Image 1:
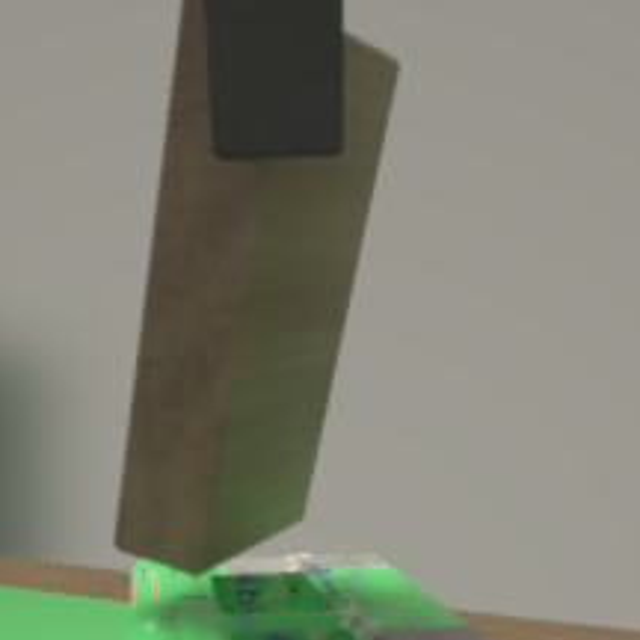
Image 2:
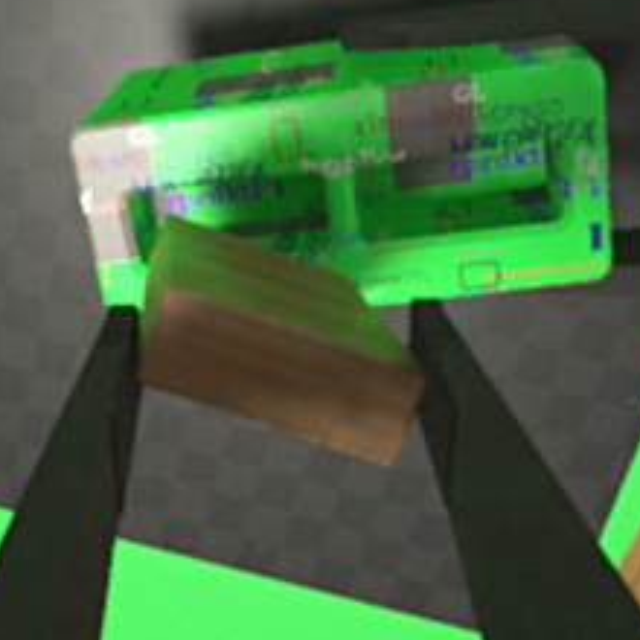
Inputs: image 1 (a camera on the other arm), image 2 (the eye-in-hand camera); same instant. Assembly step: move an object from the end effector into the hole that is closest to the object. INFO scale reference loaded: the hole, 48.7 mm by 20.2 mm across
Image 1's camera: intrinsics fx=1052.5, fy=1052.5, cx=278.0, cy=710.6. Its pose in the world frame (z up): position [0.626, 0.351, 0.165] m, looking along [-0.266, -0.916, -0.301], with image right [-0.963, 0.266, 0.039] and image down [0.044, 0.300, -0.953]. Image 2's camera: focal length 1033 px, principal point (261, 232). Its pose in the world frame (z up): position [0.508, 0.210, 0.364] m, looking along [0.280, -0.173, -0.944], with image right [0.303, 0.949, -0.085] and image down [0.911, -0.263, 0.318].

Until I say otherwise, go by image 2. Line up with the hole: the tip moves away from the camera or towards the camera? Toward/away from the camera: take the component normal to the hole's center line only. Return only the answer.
towards

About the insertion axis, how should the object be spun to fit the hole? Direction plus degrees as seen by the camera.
CCW 29.7°

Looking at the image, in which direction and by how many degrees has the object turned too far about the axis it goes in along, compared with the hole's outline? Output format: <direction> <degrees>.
clockwise 29.7

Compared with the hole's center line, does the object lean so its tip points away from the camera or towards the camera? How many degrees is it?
away, 14.6°

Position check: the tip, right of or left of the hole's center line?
right

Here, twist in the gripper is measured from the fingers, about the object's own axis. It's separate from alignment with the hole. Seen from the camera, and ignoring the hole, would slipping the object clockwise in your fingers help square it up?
No

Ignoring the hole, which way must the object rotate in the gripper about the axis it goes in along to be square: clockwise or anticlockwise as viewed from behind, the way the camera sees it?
anticlockwise

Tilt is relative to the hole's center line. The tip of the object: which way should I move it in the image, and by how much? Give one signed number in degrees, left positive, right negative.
-6.5°

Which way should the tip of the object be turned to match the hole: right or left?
Right

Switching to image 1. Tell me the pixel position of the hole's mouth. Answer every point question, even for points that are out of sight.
(268, 584)

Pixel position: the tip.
(215, 534)

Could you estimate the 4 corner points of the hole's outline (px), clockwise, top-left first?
(208, 565), (302, 562), (342, 608), (223, 612)

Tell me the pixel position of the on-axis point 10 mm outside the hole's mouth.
(267, 531)

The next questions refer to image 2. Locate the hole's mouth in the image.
(228, 224)

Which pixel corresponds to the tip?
(246, 276)

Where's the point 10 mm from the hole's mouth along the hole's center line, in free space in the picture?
(223, 239)

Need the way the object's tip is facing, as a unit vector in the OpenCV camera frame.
[-0.09, -0.16, 0.98]

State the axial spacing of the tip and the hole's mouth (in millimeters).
10.2 mm

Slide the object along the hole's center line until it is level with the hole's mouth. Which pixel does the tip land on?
(250, 259)

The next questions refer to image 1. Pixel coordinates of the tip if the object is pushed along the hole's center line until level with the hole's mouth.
(217, 589)

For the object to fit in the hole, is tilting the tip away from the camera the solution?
No
